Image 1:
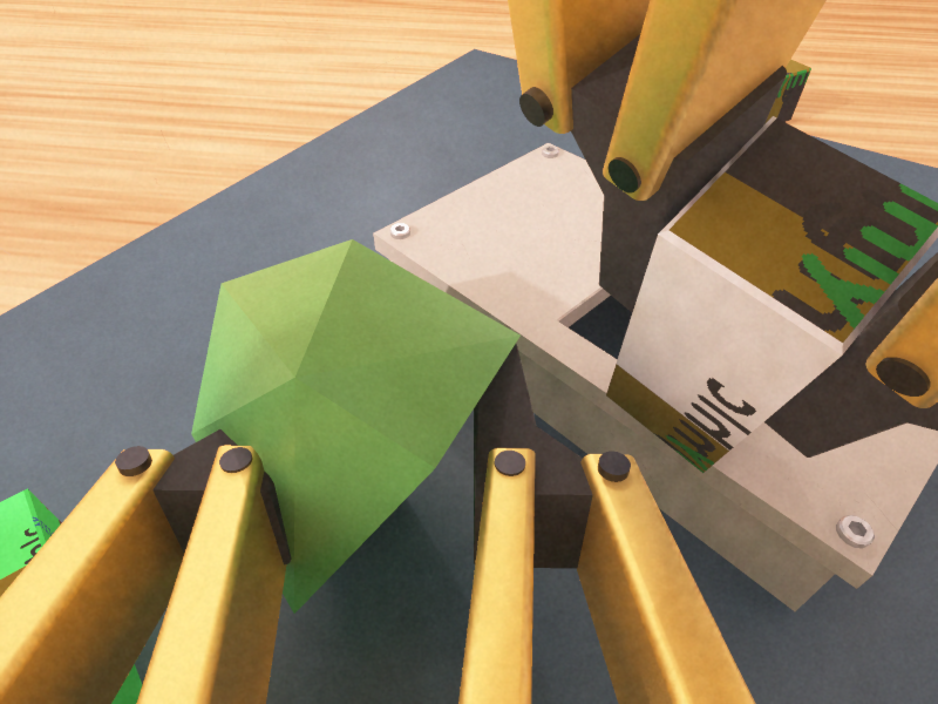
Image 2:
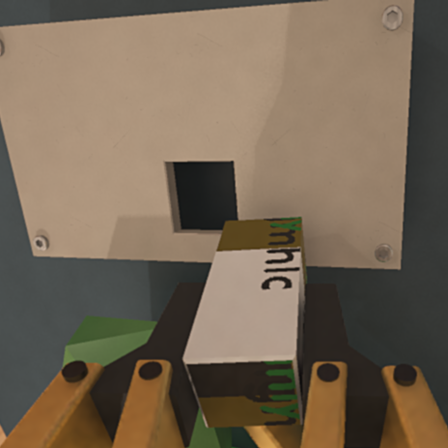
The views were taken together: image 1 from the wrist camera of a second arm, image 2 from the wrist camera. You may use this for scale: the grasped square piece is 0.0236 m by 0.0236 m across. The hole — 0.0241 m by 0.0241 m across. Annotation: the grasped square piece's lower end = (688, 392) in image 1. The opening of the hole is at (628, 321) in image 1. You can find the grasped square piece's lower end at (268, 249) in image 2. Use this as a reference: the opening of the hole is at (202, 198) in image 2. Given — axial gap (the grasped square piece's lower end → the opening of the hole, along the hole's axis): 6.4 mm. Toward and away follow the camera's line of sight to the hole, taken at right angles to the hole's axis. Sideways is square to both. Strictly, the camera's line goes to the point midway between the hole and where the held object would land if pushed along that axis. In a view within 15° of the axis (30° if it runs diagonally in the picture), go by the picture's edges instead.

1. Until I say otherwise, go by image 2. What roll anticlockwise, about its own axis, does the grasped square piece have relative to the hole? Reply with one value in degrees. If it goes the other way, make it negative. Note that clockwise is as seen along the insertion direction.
1

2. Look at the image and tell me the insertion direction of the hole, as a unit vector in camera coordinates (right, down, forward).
[0.20, -0.34, 0.92]

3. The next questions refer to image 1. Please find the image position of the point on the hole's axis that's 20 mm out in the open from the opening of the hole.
(646, 255)

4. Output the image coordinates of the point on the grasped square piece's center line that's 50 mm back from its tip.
(778, 261)

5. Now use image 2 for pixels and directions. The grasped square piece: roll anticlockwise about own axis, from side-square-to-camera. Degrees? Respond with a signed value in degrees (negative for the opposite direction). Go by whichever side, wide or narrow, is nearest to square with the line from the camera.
14

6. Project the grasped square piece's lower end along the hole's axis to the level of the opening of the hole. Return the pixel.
(273, 244)

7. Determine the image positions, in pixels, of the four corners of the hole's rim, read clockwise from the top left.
(164, 161), (233, 160), (239, 234), (173, 233)

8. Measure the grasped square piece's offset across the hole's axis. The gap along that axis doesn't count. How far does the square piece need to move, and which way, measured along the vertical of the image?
25.1 mm toward the top

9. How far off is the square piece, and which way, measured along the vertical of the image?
25.1 mm toward the bottom

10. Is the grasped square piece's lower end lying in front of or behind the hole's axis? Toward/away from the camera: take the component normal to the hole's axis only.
In front

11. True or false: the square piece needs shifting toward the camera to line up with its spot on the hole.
False

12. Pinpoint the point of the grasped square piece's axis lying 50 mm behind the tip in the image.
(251, 366)

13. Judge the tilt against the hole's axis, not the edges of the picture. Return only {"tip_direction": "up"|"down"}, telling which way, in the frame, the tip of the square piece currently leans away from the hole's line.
{"tip_direction": "up"}

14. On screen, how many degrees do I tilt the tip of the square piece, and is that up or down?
21°, down

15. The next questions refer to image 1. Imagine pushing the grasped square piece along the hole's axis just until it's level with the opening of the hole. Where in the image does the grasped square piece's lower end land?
(680, 412)

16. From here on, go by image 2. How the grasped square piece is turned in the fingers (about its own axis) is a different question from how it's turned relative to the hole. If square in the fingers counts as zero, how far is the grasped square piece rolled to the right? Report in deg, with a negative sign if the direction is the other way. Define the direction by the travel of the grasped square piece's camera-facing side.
-4

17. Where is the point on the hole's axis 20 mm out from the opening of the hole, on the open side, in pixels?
(174, 209)

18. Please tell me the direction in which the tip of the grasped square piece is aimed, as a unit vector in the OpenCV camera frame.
[0.01, -0.62, 0.79]
